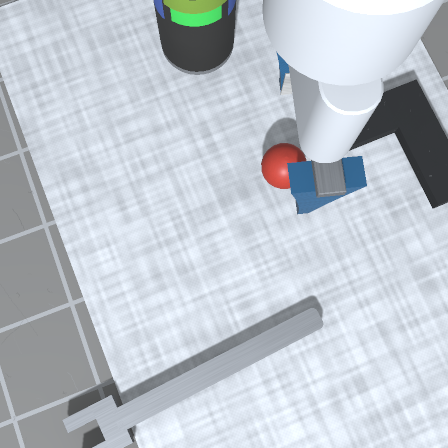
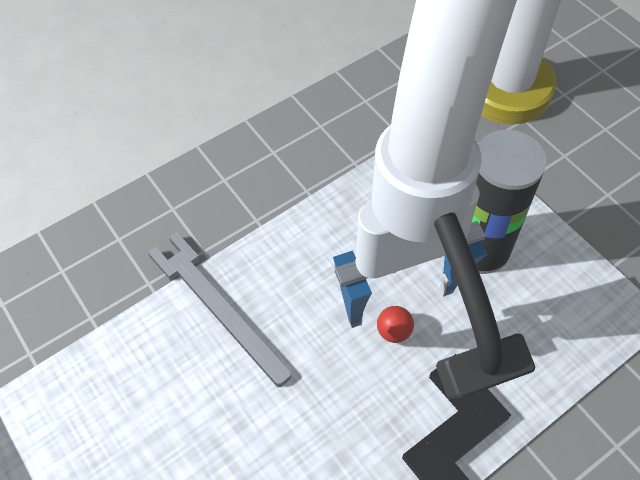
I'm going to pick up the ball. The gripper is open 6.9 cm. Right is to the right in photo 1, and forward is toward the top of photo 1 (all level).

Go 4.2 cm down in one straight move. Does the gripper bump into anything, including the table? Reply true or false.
false
